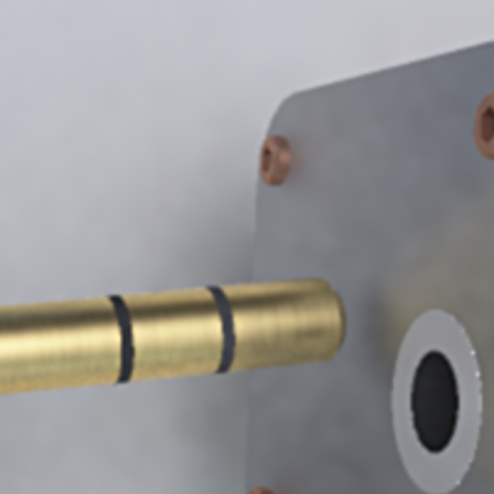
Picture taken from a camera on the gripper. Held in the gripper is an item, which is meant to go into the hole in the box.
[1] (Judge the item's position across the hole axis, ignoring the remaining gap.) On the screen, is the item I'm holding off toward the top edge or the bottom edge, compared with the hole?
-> top
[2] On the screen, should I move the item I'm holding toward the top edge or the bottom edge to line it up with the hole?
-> bottom
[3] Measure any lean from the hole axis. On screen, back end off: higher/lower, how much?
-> Lower, 6.4°
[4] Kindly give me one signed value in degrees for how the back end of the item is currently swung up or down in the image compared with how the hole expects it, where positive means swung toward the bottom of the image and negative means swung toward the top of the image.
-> +6.4°
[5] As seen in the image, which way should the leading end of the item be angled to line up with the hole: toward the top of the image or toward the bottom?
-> bottom
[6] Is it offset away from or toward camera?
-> Away
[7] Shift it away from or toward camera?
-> Toward
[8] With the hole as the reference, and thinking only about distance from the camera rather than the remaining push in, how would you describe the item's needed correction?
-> Closer to the camera
